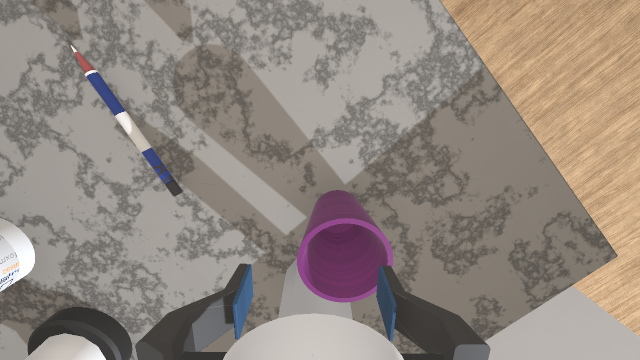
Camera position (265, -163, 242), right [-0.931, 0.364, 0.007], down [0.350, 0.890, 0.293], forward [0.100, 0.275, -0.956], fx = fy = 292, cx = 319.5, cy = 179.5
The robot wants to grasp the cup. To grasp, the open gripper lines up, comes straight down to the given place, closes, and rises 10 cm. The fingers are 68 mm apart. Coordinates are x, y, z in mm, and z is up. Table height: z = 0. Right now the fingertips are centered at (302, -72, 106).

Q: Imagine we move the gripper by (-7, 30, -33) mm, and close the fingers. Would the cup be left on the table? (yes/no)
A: no

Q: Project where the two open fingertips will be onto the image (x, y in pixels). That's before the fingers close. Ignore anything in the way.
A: (291, 281) and (391, 282)

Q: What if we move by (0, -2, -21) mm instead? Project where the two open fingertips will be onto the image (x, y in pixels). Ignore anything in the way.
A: (258, 256) and (369, 257)

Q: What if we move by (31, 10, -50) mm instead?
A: (233, 262) and (327, 263)

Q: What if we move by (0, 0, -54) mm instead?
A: (268, 232) and (362, 234)

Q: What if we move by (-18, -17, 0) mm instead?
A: (270, 242) and (400, 244)

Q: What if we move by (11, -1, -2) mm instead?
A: (233, 282) and (356, 283)

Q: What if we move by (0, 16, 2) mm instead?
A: (264, 304) and (386, 305)
